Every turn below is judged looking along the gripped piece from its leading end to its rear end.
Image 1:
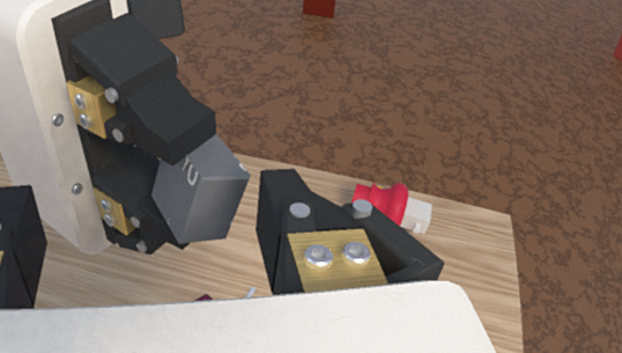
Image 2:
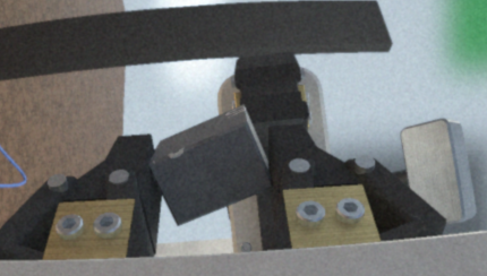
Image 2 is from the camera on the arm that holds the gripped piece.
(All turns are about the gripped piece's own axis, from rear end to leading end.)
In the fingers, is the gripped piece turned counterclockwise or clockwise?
clockwise
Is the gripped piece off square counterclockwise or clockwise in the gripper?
clockwise
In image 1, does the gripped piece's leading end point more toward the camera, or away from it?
toward
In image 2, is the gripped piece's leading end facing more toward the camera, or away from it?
away
